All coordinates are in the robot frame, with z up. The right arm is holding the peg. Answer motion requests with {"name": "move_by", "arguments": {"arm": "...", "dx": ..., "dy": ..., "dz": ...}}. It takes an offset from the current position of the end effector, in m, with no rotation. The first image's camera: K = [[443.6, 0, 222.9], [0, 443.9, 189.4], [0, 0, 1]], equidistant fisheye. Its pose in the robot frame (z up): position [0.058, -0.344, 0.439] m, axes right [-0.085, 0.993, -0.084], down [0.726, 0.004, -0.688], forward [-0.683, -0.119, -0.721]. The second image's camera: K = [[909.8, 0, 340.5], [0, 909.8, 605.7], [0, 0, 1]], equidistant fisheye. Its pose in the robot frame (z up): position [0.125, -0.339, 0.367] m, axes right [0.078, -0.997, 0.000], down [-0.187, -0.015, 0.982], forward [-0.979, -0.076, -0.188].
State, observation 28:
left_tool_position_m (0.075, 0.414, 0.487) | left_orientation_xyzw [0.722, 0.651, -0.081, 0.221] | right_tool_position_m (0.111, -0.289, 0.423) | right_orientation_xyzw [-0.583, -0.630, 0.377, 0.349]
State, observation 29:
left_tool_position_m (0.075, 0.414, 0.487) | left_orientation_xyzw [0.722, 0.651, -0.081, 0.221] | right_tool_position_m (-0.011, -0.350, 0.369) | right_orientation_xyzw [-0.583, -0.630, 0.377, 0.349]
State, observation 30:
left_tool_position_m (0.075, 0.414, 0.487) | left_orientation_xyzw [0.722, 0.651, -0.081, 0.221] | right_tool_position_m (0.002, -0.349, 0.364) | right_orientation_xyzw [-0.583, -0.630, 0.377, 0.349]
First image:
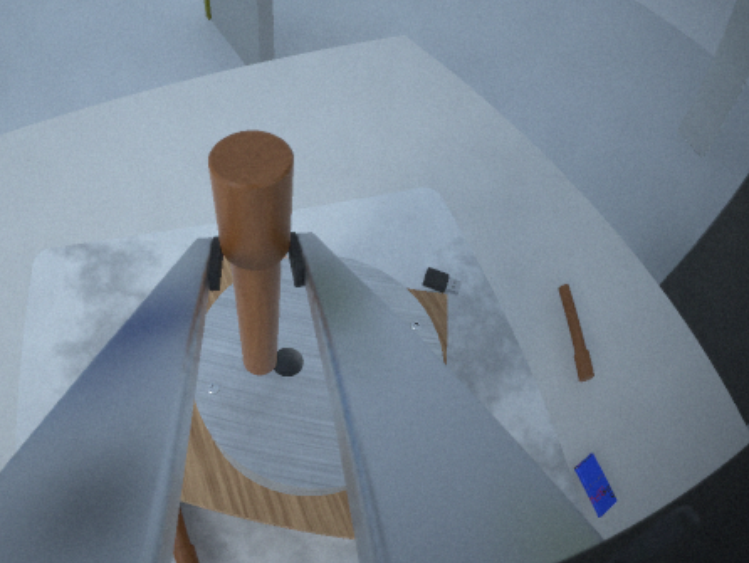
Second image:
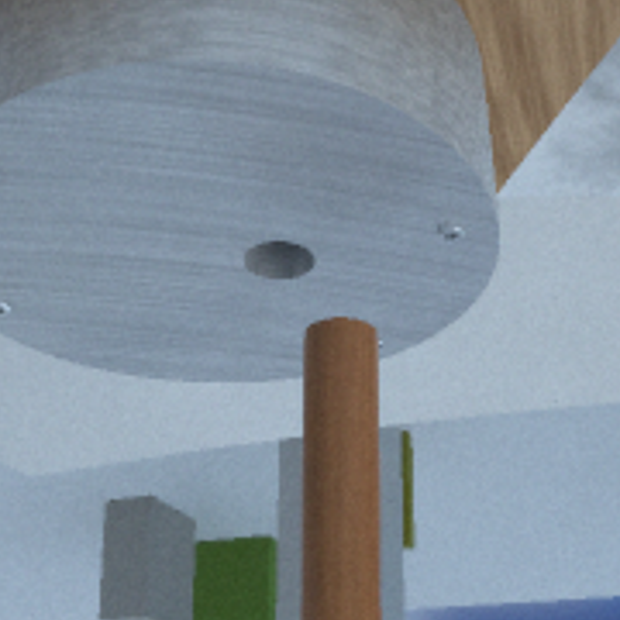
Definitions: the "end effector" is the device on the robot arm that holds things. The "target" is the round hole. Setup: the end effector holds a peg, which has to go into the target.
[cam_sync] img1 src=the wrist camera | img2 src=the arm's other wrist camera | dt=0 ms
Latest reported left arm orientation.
[0.722, 0.651, -0.081, 0.221]
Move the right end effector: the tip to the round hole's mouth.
{"name": "move_by", "arguments": {"arm": "right", "dx": -0.006, "dy": 0.010, "dz": -0.017}}
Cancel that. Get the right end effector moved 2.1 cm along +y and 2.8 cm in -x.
{"name": "move_by", "arguments": {"arm": "right", "dx": -0.028, "dy": 0.021, "dz": 0.000}}
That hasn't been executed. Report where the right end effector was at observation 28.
(0.111, -0.289, 0.423)
